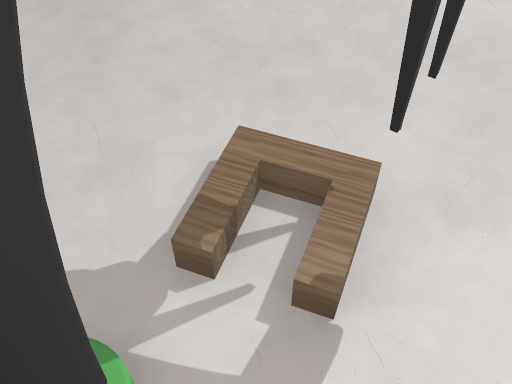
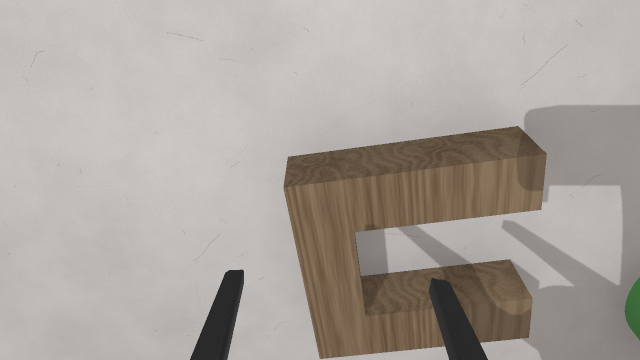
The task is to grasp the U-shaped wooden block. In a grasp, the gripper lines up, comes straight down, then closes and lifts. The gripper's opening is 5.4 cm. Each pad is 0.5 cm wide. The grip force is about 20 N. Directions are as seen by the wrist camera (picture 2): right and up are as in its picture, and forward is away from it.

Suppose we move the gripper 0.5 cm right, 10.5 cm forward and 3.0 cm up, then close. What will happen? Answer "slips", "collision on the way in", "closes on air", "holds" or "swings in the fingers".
collision on the way in
